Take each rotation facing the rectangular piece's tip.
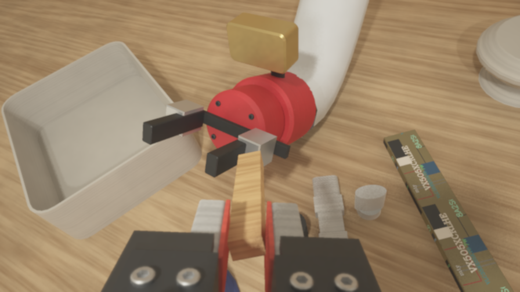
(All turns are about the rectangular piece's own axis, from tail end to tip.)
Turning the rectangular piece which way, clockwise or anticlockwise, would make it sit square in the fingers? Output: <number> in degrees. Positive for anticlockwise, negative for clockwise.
16
